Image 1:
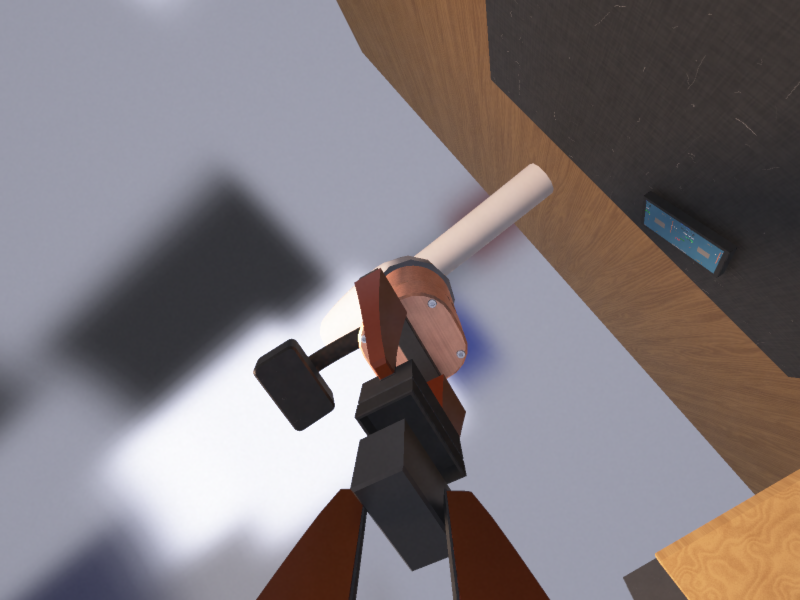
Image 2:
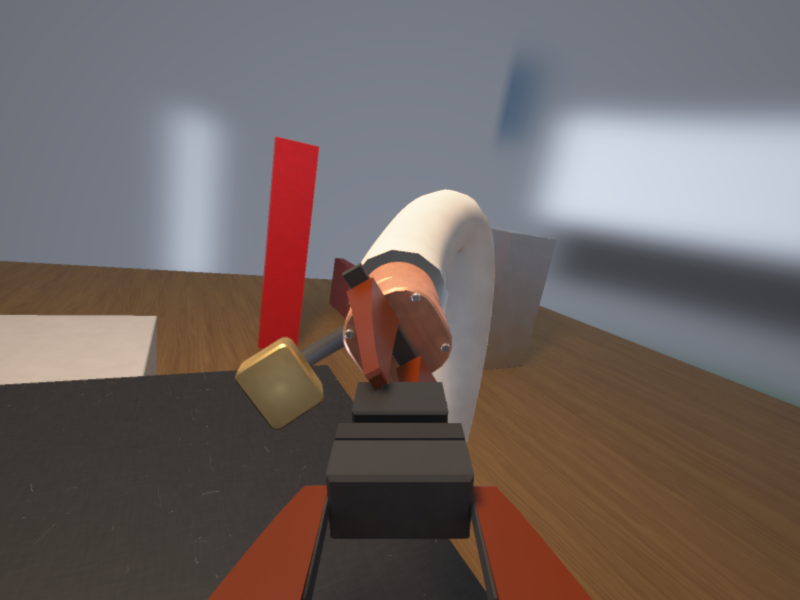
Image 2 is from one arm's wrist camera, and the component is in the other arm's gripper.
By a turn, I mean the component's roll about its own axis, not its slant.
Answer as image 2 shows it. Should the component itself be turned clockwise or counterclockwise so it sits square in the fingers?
Counterclockwise
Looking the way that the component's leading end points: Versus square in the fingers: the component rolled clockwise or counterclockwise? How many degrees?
Counterclockwise, 29.8 degrees
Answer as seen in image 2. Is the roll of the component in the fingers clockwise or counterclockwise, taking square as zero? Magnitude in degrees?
Clockwise, 29.8 degrees
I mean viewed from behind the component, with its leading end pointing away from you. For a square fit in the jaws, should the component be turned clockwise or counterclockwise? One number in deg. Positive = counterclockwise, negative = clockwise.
-29.8
